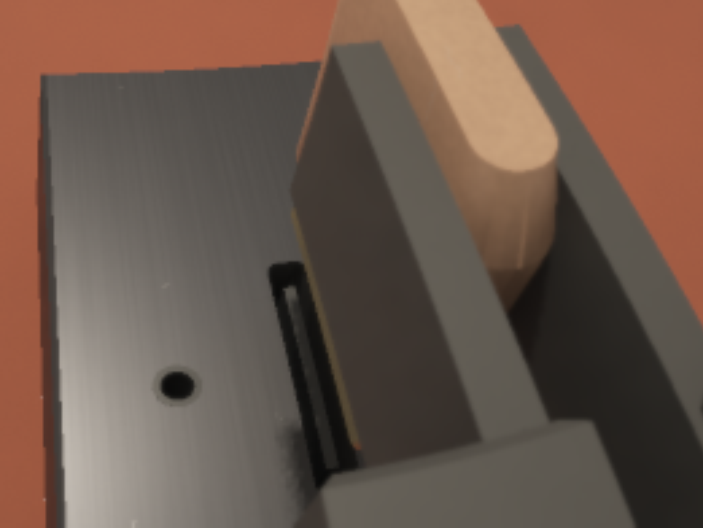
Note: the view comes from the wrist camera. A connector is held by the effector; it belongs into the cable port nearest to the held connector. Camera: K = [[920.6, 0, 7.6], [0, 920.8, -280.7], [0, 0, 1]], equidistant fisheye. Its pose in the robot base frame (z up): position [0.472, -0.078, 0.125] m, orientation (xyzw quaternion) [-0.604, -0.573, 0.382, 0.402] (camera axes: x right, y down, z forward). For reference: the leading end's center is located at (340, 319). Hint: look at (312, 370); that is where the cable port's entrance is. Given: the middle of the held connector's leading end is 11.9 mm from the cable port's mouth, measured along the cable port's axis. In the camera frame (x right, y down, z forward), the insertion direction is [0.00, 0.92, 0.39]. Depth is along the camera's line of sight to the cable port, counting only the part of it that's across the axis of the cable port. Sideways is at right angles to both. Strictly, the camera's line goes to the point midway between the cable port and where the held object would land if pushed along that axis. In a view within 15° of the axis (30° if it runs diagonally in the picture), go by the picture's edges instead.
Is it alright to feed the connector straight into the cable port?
Yes. It's lined up and straight, so guide it straight in.
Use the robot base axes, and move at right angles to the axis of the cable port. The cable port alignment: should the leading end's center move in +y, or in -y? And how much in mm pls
0.0 mm
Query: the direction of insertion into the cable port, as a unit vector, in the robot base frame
[0.00, 0.00, -1.00]
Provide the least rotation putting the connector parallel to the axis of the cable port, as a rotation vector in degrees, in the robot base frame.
[0, 0, 0]
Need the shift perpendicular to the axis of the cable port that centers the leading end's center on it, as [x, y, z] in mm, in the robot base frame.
[-0.1, 0.0, 0.0]
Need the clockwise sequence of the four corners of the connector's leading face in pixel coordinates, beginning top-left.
(288, 208), (326, 204), (398, 444), (352, 453)
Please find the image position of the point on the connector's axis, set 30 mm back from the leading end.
(427, 126)
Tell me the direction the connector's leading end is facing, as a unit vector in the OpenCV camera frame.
[0.00, 0.92, 0.38]
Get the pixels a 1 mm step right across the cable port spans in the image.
8.7
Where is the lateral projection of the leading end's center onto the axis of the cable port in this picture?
(339, 318)
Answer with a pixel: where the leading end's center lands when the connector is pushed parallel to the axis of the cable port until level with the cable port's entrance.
(312, 371)
